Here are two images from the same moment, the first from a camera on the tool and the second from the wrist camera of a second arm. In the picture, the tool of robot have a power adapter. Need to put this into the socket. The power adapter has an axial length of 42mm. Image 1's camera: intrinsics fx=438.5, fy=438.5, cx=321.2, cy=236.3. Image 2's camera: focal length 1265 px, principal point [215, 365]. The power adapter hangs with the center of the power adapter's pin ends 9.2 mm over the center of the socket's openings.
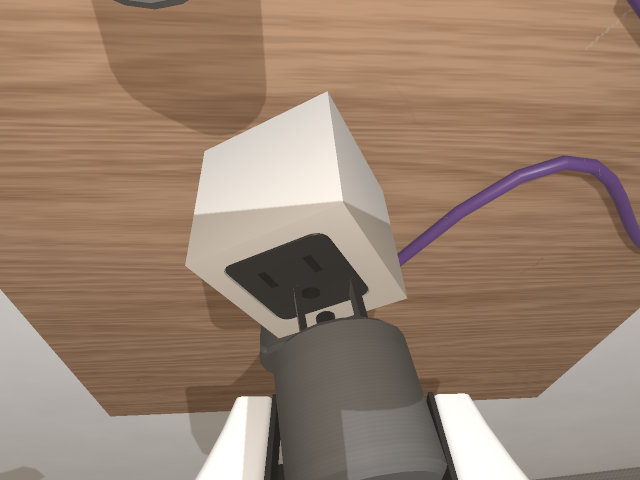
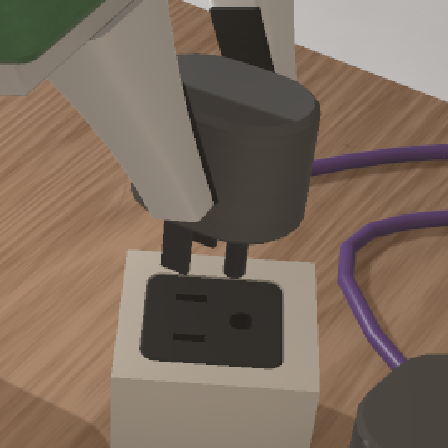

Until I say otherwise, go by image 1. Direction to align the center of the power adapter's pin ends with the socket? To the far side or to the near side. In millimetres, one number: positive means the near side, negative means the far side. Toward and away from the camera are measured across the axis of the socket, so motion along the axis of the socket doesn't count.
-5
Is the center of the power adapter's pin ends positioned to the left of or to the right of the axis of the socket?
Right
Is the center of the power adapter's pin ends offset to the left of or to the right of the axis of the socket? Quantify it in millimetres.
6 mm right
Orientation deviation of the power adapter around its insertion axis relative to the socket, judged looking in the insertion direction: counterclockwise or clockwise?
clockwise
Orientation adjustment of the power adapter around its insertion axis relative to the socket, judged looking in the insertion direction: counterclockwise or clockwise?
counterclockwise
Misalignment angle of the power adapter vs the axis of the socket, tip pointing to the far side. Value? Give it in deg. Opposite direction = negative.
1
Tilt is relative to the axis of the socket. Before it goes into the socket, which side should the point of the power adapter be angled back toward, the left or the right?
It should be angled back toward the right.
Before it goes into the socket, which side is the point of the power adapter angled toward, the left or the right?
It's angled toward the left.
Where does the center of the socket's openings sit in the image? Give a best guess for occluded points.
[300, 282]
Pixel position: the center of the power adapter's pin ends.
[325, 301]
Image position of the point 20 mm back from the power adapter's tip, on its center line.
[342, 382]
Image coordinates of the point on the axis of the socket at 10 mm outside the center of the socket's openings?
[301, 316]
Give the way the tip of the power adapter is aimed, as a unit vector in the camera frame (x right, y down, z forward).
[-0.17, -0.73, 0.66]
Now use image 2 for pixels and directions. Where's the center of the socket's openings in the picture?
[213, 319]
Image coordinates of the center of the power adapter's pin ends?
[209, 264]
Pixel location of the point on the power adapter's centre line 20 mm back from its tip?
[218, 184]
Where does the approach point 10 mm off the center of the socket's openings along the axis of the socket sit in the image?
[217, 284]
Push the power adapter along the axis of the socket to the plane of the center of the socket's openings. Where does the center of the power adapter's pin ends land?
[207, 296]
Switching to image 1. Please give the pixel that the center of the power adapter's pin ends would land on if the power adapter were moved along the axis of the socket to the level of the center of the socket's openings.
[322, 270]
